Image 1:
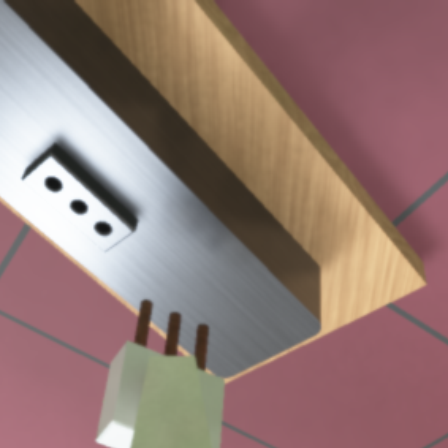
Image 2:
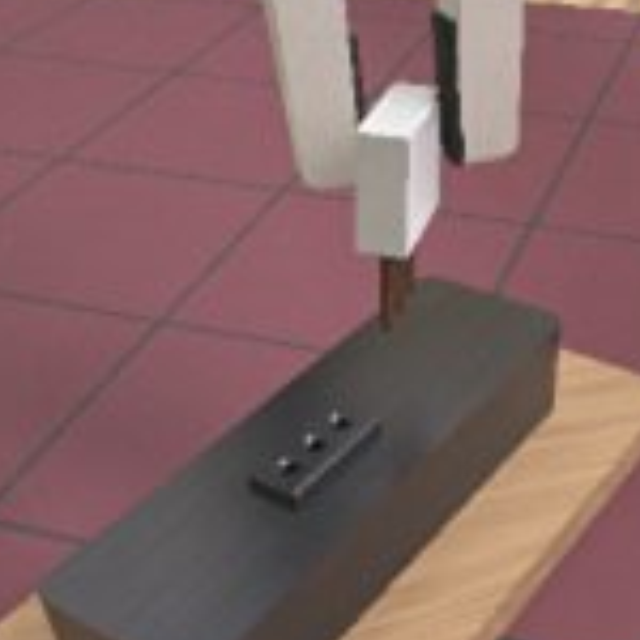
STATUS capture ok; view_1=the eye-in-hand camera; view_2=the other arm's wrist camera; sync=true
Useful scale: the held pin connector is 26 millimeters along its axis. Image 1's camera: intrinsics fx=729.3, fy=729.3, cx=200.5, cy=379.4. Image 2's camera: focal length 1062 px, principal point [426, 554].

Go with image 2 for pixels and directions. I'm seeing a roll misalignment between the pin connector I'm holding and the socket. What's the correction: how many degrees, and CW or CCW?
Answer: 19° CW
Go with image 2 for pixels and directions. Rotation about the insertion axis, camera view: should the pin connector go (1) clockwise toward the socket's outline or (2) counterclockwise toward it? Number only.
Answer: 1
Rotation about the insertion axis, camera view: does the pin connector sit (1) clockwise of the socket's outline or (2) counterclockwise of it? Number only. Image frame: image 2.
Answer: 2
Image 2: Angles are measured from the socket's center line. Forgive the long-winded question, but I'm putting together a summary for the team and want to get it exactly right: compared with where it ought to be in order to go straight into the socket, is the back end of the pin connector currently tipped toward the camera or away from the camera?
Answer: Away
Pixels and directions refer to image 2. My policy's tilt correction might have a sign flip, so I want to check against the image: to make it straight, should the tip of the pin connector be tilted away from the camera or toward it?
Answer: The tip should be tilted away from the camera.
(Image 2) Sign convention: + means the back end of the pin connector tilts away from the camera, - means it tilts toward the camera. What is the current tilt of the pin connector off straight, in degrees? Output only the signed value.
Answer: +2
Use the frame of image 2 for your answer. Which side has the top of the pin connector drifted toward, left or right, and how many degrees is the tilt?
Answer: Right, 3°
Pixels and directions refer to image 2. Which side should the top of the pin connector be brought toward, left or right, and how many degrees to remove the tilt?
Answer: Left, 3°
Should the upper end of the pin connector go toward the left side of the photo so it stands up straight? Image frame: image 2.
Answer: Yes
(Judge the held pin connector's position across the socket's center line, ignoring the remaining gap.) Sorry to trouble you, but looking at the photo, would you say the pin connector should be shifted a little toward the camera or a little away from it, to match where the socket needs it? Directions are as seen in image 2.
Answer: toward
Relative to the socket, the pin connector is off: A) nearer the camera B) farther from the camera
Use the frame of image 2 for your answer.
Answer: B
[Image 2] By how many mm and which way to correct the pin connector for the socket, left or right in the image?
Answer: 11.4 mm left
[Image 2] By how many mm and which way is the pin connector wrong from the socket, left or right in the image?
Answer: 11.4 mm right
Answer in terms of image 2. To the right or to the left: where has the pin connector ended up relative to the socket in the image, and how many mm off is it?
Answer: To the right, 11.4 mm
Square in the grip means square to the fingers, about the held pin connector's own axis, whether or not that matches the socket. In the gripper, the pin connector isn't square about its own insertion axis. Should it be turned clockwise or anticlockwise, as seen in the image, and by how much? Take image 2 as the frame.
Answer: anticlockwise, 29°
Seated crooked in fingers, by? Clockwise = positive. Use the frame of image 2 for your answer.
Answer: +29°
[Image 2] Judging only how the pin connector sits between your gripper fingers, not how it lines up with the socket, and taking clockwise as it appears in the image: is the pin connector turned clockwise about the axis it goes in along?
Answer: Yes
